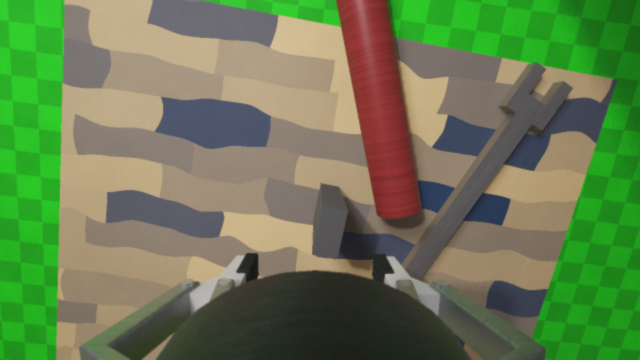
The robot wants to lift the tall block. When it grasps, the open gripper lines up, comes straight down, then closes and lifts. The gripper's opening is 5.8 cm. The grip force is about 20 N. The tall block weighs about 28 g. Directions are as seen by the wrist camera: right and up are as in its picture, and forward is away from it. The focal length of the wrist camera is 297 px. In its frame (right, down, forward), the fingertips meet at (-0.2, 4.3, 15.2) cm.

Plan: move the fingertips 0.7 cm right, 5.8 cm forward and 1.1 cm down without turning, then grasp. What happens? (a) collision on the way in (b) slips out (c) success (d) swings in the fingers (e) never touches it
e

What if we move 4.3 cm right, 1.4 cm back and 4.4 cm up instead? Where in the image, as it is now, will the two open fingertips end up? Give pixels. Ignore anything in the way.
(344, 178) and (469, 179)

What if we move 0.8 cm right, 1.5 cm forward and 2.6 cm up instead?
(279, 210) and (382, 211)
